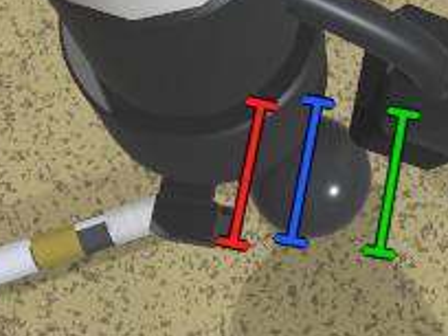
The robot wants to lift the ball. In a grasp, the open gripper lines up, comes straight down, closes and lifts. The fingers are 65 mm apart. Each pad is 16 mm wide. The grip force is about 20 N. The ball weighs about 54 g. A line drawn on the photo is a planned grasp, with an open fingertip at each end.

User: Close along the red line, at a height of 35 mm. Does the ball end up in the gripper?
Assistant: No
